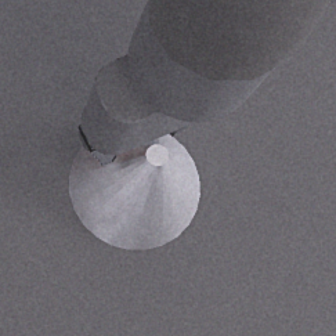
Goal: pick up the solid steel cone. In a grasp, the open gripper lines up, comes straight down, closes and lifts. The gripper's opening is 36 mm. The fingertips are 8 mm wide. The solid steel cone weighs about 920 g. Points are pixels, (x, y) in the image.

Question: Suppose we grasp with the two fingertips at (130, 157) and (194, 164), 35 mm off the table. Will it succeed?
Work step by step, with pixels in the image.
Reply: Way in: a finger hits the solid steel cone at (136, 154).
Answer: No.
